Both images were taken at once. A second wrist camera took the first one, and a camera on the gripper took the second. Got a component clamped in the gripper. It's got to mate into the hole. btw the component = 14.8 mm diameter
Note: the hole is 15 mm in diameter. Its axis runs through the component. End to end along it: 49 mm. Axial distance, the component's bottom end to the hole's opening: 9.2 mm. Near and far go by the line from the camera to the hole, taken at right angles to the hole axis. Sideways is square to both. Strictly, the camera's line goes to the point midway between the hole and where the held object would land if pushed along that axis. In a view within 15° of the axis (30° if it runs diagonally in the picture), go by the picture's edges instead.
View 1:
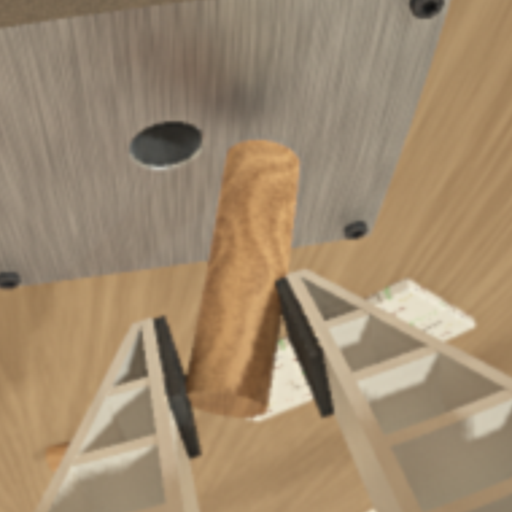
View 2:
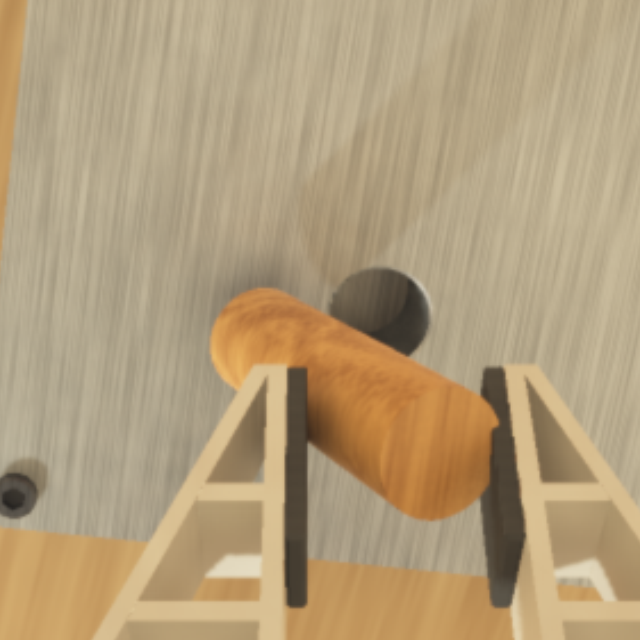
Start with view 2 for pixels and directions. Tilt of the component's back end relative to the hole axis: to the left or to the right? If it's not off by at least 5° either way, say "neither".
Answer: right
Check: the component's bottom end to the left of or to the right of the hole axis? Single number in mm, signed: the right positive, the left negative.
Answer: -16.8
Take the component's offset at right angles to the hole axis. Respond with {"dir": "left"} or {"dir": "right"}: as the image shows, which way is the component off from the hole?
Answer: {"dir": "left"}
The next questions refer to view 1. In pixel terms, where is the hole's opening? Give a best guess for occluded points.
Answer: [166, 146]
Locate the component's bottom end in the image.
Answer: [262, 162]
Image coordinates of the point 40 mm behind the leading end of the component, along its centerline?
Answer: [233, 354]
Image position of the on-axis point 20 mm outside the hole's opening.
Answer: [183, 228]
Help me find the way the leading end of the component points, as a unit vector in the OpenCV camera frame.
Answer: [0.24, -0.85, 0.46]
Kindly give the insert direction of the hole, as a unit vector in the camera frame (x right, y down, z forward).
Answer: [-0.08, -0.82, 0.56]
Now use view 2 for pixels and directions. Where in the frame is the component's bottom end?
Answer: [260, 340]
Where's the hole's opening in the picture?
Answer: [379, 319]
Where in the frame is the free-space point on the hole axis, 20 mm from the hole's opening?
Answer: [402, 358]
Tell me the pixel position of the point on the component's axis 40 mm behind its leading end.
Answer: [399, 428]
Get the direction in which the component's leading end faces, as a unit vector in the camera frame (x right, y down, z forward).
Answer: [-0.43, -0.22, 0.88]
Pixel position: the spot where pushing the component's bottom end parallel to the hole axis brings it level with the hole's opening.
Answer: [256, 322]
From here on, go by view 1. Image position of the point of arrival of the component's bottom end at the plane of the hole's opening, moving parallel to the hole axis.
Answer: [252, 125]
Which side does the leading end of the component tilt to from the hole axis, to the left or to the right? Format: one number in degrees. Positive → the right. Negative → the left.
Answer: 19.4
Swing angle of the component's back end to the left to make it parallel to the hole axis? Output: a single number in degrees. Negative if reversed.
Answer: -19.4
